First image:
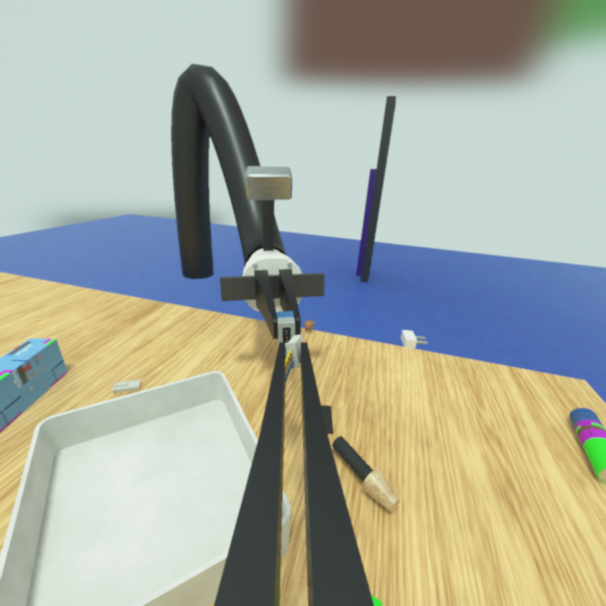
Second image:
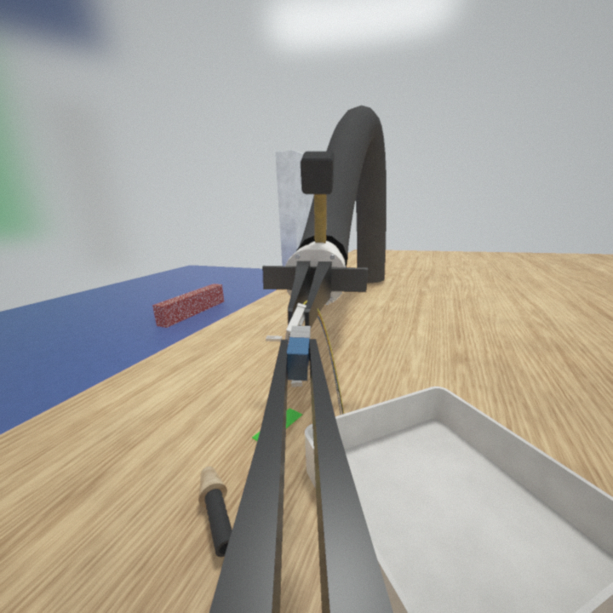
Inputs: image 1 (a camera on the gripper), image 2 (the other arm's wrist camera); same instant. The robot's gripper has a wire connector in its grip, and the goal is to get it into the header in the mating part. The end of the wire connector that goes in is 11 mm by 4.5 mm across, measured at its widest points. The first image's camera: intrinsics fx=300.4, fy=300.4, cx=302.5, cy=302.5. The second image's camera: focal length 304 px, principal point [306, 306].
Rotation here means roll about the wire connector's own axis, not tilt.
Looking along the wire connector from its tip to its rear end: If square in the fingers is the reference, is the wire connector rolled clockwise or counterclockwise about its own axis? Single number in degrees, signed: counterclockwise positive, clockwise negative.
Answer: -10
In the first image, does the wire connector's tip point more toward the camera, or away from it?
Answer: Away
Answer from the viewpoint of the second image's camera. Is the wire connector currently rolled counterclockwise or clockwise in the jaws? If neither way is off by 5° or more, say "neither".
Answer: Clockwise
